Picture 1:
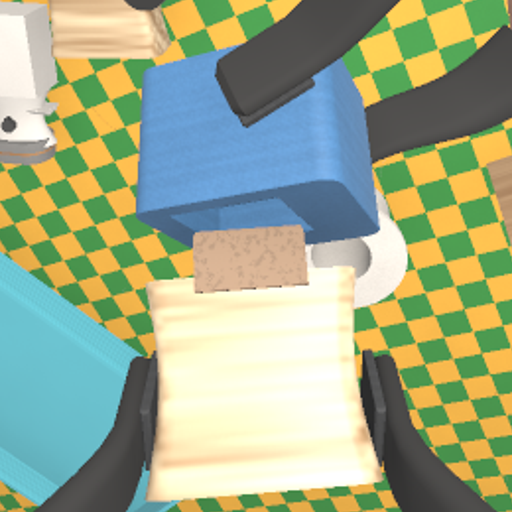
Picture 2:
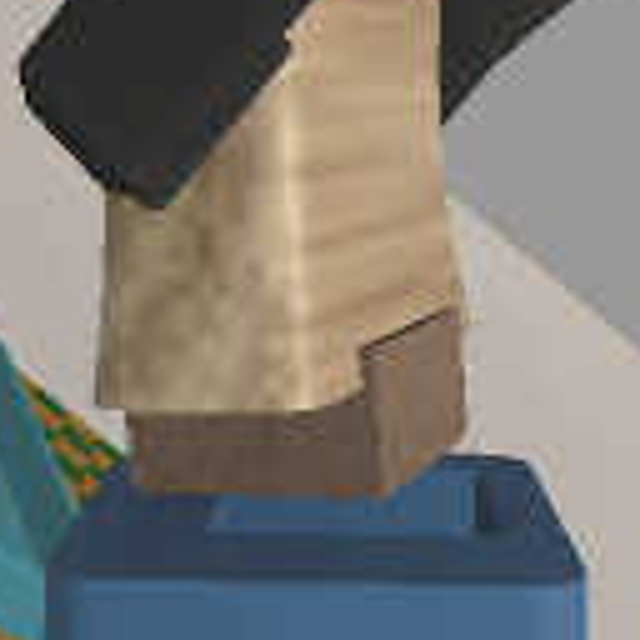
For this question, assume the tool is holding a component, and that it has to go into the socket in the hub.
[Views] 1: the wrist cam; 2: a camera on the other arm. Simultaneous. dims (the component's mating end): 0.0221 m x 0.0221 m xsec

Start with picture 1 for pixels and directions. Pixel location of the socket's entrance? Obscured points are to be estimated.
(245, 223)

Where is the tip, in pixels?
(248, 240)

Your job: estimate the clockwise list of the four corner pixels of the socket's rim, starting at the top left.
(173, 216), (276, 198), (311, 229), (219, 244)

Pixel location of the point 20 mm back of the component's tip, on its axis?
(255, 338)

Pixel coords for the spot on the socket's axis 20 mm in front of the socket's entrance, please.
(248, 321)

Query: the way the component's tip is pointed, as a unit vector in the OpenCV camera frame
[-0.07, -0.91, 0.40]

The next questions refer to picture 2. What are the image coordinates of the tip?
(306, 465)

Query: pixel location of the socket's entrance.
(354, 497)

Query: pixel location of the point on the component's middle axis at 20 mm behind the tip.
(291, 231)

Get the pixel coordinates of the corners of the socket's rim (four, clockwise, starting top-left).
(231, 467), (475, 470), (499, 534), (212, 530)

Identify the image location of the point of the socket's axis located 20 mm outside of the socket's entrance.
(355, 261)

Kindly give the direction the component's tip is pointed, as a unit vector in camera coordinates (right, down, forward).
[0.06, 1.00, -0.01]

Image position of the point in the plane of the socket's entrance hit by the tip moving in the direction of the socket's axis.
(306, 494)

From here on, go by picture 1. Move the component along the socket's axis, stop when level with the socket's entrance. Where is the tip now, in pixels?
(248, 229)

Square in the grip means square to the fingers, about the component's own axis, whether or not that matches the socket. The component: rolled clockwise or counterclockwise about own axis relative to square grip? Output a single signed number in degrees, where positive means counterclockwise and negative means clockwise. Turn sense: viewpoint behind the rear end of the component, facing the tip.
0

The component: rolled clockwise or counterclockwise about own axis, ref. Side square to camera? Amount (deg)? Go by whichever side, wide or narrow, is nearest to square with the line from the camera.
0°

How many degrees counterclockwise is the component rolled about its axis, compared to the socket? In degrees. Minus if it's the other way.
-21

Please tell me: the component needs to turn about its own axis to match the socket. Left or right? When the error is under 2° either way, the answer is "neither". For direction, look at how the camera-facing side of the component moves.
Left

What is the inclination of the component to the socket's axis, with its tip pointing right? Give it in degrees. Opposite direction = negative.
-2

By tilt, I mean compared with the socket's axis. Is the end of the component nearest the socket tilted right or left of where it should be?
left

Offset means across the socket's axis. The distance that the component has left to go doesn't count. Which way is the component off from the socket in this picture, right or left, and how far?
Right, 0.6 mm

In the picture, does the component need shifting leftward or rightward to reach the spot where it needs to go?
It needs shifting leftward.

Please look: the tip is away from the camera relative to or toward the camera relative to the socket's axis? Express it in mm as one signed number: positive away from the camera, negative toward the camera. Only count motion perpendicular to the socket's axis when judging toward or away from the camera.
4.2

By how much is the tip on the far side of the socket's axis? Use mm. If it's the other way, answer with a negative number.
4.2

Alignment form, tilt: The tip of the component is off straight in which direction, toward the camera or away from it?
The tip is off straight by 4° toward the camera.

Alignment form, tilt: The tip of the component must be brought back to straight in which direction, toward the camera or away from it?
The tip must be brought back 4° away from the camera.

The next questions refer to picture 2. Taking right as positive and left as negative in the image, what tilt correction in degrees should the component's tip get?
-4°

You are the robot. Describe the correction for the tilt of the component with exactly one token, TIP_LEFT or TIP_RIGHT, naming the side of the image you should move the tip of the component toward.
TIP_LEFT
